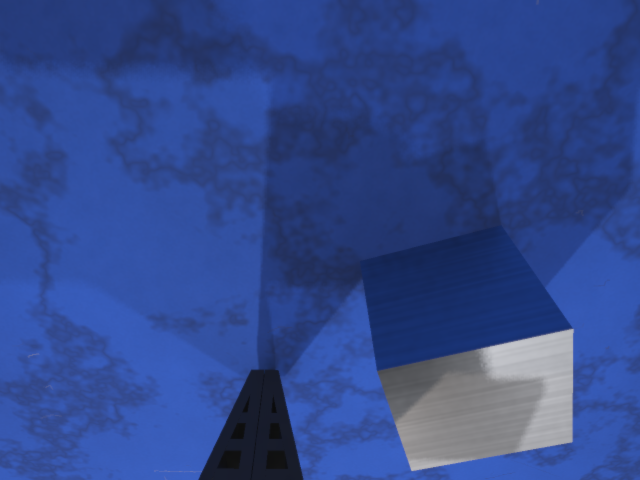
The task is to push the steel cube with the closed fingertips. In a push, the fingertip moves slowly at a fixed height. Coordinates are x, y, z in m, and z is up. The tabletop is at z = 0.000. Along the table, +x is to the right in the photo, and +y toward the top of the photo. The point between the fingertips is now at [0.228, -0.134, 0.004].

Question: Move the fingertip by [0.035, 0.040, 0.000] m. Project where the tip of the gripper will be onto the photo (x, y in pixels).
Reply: [409, 263]

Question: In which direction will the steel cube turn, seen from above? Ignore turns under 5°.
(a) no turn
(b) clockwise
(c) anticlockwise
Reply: b

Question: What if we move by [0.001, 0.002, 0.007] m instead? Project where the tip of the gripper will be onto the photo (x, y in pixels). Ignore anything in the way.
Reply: [265, 402]
